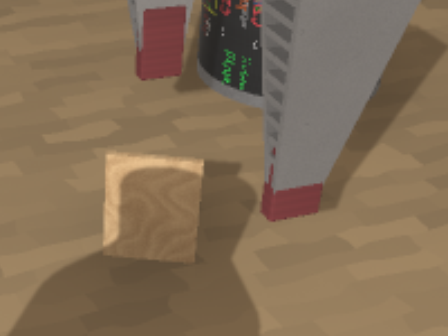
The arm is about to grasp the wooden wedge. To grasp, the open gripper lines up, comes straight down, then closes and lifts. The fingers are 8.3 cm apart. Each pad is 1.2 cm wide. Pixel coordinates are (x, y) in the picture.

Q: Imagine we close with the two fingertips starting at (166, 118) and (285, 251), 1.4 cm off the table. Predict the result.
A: It slips out of the fingers as they lift.
